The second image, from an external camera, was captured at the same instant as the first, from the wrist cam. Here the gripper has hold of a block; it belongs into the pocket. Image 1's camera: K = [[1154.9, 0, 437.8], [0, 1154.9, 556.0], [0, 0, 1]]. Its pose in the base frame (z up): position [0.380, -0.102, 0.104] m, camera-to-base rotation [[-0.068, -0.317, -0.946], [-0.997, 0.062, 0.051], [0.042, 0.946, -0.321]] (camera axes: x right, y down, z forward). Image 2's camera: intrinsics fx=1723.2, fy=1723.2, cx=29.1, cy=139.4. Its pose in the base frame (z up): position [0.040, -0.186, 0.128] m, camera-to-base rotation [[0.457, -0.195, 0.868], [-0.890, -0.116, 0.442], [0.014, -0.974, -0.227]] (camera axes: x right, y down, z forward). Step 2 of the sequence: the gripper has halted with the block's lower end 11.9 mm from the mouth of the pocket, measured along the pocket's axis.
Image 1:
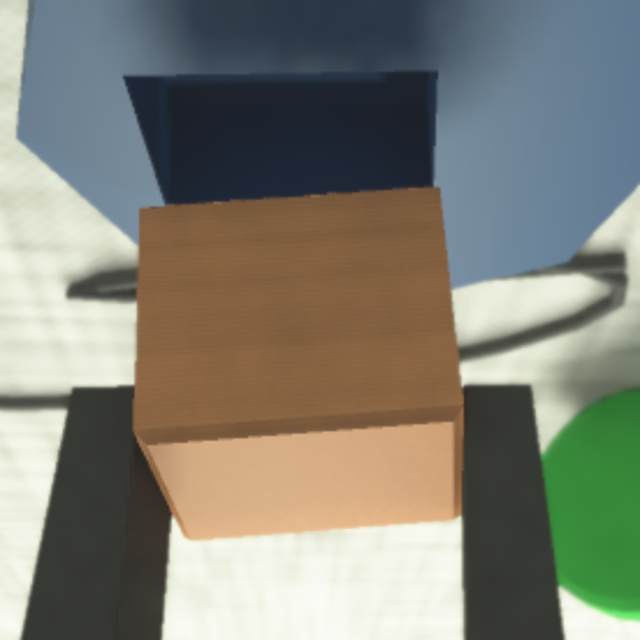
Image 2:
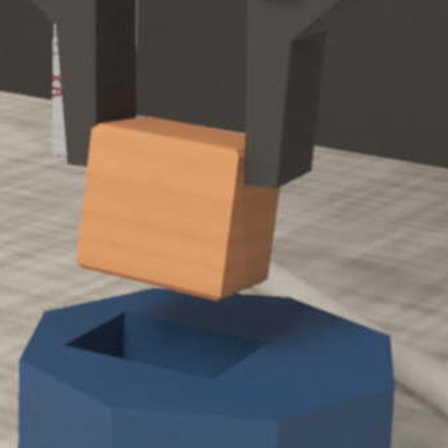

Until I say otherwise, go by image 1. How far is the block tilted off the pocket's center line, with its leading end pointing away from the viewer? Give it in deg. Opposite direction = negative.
7
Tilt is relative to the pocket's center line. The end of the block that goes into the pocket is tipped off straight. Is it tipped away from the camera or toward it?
away
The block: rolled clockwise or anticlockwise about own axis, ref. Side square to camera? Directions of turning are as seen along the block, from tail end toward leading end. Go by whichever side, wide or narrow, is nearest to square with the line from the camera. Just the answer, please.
anticlockwise
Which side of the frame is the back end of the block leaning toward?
Right
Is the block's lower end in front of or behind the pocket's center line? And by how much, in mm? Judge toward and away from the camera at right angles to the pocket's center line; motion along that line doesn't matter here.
0 mm
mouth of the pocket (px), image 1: (292, 150)
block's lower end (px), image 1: (302, 261)
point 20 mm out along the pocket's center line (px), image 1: (292, 336)
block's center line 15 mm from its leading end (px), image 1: (308, 398)
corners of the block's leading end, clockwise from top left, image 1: (152, 206), (428, 186), (431, 308), (192, 326)
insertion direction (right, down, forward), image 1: [-0.04, -0.95, 0.32]
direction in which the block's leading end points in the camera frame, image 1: [-0.09, -0.90, 0.42]
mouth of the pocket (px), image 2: (166, 343)
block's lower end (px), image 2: (172, 276)
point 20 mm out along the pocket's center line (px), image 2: (170, 226)
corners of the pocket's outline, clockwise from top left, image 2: (62, 345), (125, 311), (269, 342), (213, 379)
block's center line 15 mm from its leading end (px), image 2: (183, 185)
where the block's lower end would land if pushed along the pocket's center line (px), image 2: (169, 345)
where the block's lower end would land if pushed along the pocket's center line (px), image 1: (302, 154)
